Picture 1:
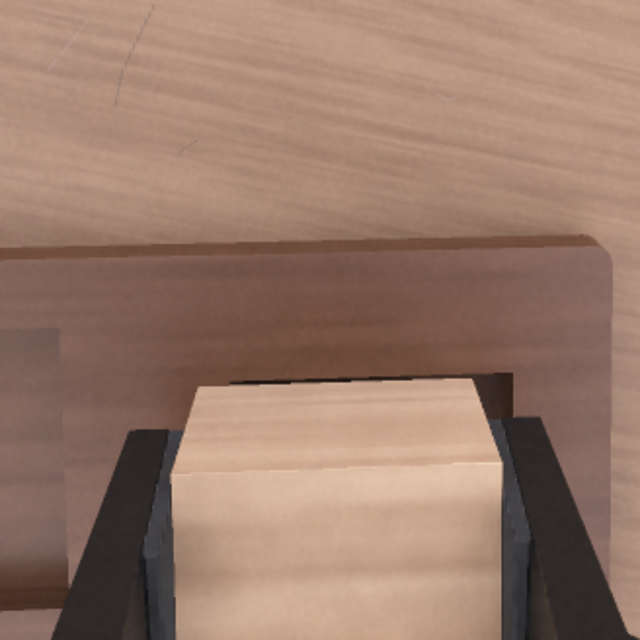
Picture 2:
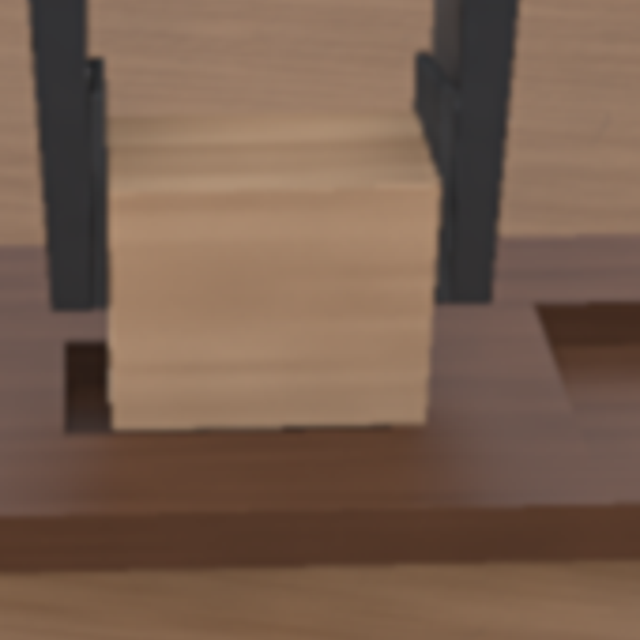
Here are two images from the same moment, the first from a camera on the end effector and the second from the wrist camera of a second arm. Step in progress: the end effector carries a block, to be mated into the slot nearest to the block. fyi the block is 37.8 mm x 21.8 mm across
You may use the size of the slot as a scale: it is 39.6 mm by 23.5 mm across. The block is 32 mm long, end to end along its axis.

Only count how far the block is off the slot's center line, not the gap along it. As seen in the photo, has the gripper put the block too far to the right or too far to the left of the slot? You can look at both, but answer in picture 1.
It has put it too far to the left.
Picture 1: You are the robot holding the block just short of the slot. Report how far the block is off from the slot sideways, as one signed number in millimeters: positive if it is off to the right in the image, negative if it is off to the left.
-5.0 mm
